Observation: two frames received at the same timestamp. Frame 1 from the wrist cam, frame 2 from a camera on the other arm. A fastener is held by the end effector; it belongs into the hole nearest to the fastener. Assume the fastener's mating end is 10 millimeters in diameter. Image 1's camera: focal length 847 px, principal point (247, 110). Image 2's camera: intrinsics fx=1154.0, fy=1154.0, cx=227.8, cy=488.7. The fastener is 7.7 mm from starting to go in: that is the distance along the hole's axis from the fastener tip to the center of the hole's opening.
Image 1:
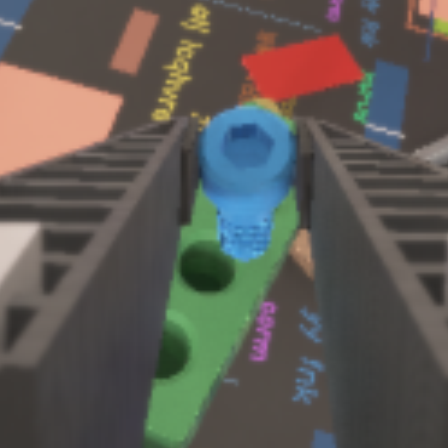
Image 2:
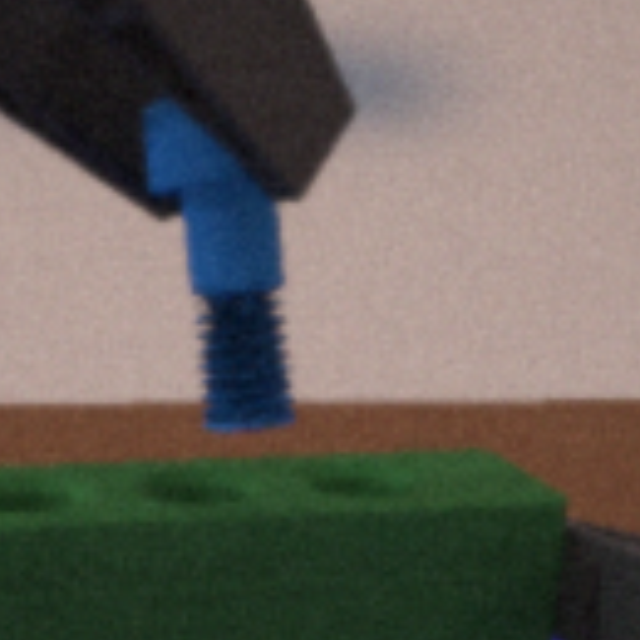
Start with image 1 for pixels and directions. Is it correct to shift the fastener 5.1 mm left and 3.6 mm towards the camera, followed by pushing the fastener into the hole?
No. Swing the fastener's back end 7° right and 4° away from the camera, pivoting on its tip. Then make that move, and guide it straight in.
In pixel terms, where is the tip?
(244, 236)
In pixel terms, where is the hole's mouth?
(208, 263)
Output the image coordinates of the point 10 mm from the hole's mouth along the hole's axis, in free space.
(214, 239)
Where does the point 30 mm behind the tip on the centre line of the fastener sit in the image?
(246, 154)
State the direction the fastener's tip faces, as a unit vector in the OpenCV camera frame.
[-0.01, 0.55, 0.84]
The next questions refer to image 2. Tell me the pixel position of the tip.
(249, 424)
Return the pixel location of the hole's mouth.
(198, 485)
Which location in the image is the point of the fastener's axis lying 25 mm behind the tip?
(227, 177)
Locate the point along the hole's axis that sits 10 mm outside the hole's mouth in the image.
(199, 395)
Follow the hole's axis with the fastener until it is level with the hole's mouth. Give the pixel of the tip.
(248, 494)
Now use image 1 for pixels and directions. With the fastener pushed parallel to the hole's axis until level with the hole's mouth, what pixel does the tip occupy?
(238, 254)
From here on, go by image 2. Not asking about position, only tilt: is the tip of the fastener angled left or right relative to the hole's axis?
right
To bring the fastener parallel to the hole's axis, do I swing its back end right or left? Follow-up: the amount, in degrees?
right, 6°
